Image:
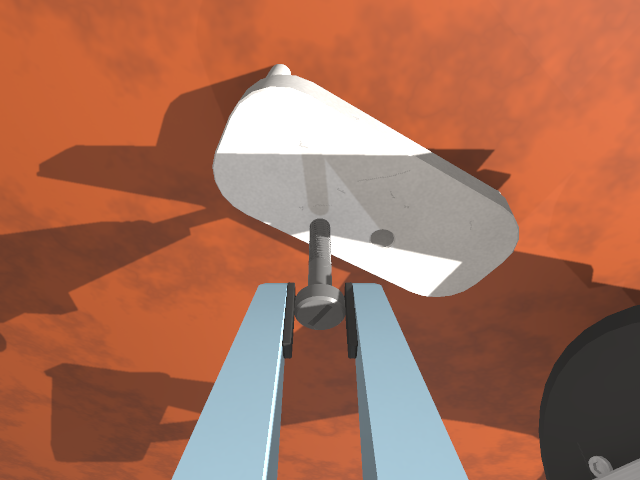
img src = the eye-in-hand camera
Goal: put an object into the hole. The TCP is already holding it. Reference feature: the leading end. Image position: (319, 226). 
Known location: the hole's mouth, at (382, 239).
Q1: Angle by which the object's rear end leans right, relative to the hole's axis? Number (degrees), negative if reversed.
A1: 6
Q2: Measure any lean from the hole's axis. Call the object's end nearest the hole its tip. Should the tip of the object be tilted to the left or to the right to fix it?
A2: The tip should be tilted to the right.
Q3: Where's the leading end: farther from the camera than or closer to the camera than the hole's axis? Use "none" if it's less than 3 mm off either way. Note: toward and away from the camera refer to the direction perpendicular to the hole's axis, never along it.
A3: Closer
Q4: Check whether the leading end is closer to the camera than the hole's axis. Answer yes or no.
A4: Yes
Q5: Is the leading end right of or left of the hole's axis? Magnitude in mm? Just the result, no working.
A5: Left, 15.4 mm
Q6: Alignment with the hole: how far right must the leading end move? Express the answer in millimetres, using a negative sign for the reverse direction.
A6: 15.4
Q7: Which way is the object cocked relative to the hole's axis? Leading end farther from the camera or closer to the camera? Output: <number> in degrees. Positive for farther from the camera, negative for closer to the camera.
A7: 1
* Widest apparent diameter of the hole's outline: 24 px
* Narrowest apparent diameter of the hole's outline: 18 px
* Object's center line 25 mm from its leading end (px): (319, 304)
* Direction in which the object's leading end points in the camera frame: [0.00, -0.63, 0.78]
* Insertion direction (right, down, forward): [0.10, -0.64, 0.76]
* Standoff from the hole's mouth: 2.5 mm
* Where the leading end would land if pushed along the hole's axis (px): (320, 219)
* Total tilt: 6 degrees
